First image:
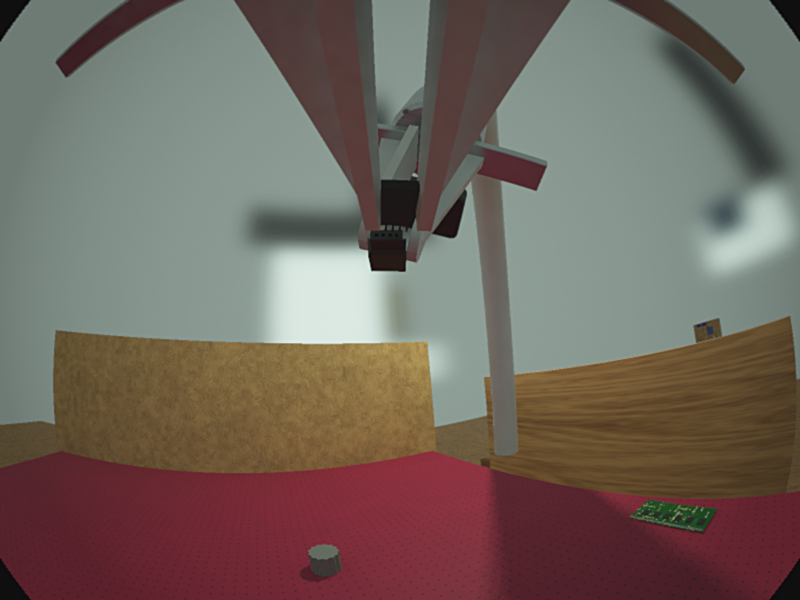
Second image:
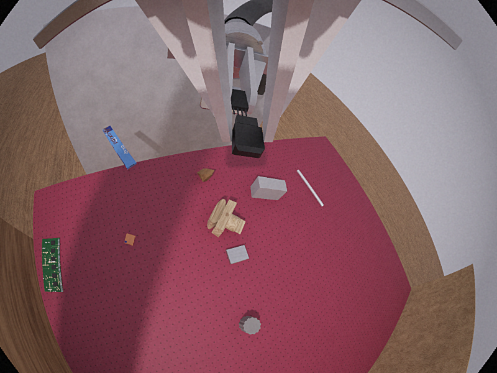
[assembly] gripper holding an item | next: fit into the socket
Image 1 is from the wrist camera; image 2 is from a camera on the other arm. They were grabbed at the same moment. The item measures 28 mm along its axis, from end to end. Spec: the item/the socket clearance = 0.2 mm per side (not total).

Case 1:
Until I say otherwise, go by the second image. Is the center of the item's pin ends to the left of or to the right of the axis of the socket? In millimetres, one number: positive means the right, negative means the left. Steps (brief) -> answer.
Tip at [240, 114], socket at [245, 118]
Gap along the axis ≈ 1.7 mm
Pushed straight in, it lands at [240, 116]
Its miss has a component of 5.2 px to the left
Scale that way ≈ 1.7 px/mm
Offset = 5.2 / 1.7 = 3.1 mm
=> -3.1

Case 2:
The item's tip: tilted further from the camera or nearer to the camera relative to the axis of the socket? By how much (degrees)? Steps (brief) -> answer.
Tip at [240, 114]
20 mm back along its center line: [237, 97]
If it were straight, that would be at [239, 96]
The difference has a component of 0.9 px further from the camera
At about 1.2 px/mm, that's 0.9 / 1.2 = 0.8 mm
Its back end leans asin(0.8 / 20) = 2° that way, so its tip points nearer to the camera
=> nearer, 2°

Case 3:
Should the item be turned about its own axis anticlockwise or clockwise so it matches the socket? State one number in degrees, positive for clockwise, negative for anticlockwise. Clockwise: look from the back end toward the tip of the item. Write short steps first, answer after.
Across its tip, its midline runs from [233, 113] to [247, 115]
Matched to the socket, that would run from [233, 113] to [247, 115]
So it's rolled about 0°
=> 0

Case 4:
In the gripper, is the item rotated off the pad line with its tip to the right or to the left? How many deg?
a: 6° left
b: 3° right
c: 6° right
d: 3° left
b

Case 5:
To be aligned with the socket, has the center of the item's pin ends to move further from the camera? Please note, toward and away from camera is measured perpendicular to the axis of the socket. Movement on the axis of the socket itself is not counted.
yes

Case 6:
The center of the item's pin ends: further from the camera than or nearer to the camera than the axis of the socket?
nearer

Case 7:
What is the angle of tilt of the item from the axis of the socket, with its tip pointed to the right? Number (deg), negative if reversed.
4

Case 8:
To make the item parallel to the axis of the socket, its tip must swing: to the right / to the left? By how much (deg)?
left, 4°

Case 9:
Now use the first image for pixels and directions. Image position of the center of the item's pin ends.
[396, 230]

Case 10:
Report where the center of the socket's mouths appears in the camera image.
[386, 234]

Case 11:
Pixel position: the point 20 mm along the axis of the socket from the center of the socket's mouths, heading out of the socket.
[384, 202]

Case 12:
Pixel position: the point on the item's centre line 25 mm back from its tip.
[399, 190]

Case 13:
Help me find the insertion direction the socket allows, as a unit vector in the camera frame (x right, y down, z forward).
[-0.01, 0.32, 0.95]

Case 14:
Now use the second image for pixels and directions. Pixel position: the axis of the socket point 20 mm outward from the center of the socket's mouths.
[244, 99]

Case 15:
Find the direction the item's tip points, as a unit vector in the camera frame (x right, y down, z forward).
[0.12, 0.86, -0.50]

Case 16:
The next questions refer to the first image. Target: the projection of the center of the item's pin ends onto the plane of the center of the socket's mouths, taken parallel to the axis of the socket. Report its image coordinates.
[396, 232]
